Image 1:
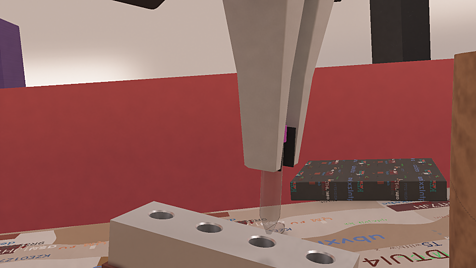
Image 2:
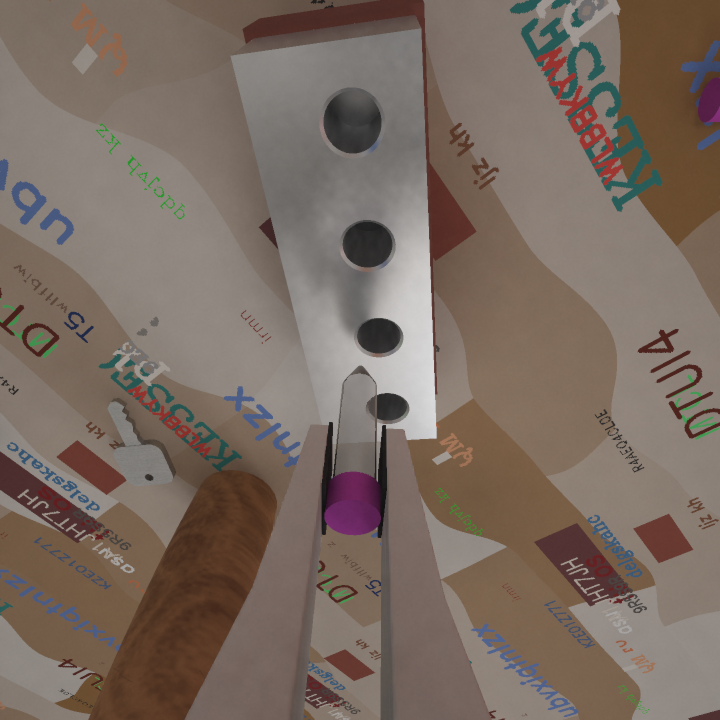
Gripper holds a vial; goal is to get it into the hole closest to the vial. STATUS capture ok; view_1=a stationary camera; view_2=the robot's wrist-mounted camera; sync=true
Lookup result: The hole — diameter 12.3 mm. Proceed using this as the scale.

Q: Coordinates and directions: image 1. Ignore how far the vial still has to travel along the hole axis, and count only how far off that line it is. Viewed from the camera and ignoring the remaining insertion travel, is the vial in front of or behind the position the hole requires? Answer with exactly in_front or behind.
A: in_front

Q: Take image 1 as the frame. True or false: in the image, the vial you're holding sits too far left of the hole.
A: False

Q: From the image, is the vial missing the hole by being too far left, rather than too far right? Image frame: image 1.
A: No

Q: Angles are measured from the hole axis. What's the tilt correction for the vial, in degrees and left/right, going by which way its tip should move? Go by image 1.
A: 3° left

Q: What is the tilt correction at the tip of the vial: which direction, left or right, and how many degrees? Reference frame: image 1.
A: Left, 3°

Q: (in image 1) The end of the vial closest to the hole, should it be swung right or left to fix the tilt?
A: It should be swung left.

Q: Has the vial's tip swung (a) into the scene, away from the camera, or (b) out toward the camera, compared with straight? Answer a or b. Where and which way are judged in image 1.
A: b

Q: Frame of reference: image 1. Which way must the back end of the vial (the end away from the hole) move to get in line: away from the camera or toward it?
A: Toward it

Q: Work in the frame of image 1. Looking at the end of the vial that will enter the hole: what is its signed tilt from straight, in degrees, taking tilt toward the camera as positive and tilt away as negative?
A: 2°
